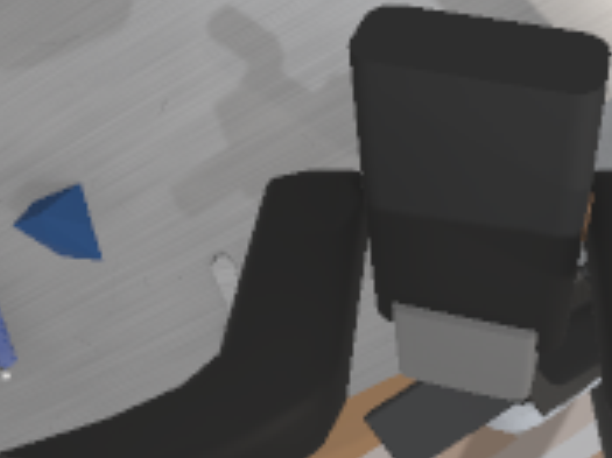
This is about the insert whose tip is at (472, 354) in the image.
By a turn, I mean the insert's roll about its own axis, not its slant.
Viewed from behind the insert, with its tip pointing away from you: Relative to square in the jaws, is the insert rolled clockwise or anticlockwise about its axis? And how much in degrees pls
clockwise, 14°
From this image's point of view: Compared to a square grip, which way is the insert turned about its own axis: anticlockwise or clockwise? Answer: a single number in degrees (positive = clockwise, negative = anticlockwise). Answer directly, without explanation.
14
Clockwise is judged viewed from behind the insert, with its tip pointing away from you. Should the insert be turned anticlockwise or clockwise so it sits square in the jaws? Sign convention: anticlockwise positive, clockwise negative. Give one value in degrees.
14
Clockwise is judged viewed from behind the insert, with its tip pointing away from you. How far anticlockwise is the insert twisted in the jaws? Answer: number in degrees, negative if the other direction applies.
-14
